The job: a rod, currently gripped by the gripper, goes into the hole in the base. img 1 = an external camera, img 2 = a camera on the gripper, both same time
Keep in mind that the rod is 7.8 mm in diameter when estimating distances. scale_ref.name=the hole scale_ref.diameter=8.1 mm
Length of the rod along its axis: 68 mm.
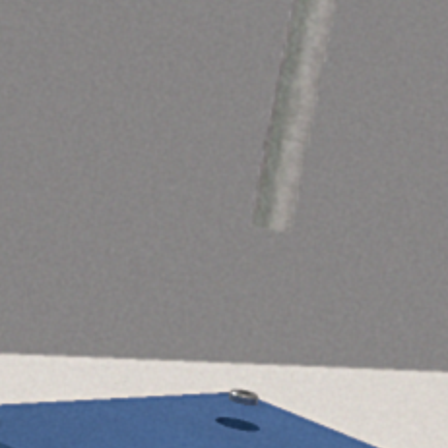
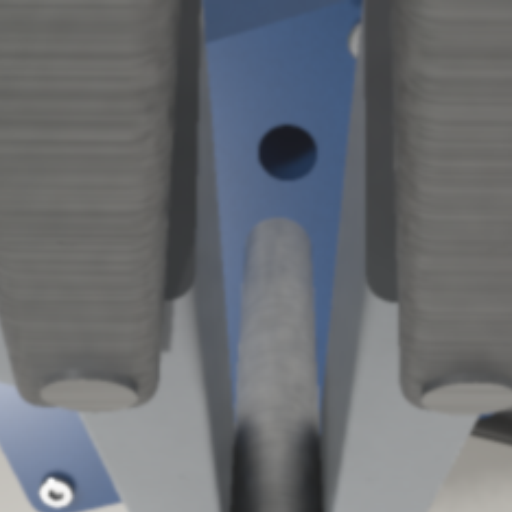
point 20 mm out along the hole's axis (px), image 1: (261, 315)
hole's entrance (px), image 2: (287, 153)
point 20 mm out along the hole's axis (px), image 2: (281, 220)

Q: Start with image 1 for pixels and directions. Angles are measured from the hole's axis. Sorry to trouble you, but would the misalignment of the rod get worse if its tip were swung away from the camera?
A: No
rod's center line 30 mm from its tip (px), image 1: (302, 59)
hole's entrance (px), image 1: (237, 424)
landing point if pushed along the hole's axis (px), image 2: (289, 126)
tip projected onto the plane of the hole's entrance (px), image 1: (228, 417)
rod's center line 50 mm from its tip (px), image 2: (276, 464)
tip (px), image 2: (278, 250)
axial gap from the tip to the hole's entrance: 34.9 mm
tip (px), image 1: (269, 228)

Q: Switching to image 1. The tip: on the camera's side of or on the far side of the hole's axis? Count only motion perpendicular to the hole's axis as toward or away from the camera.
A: far side
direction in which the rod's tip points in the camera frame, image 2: [0.00, -0.56, 0.83]
